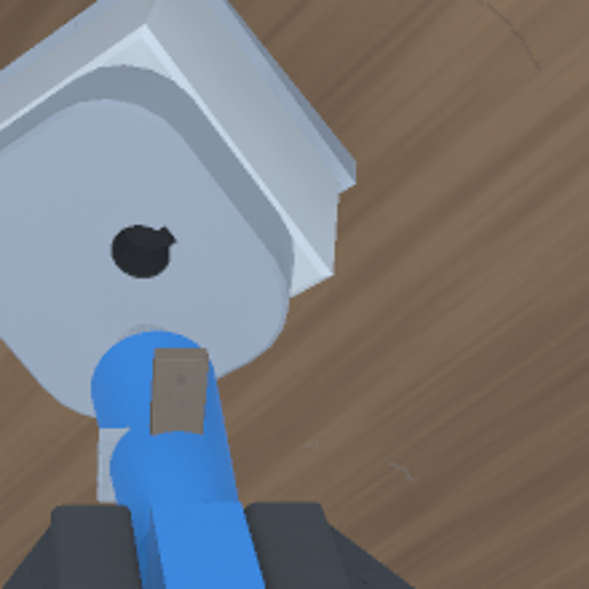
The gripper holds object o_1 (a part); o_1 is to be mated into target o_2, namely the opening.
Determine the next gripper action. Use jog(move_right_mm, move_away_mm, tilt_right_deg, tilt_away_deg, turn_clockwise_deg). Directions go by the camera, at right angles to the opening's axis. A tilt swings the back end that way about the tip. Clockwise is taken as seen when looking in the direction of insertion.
jog(-3.9, 3.1, -14, 6, -40)
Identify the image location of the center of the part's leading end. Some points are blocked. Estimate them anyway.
(145, 349)
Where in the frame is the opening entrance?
(140, 252)
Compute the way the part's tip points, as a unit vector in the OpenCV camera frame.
[-0.05, -0.46, 0.89]
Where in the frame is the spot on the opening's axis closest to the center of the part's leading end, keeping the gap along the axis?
(103, 360)
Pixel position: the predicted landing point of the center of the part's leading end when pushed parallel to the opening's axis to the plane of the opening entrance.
(177, 241)
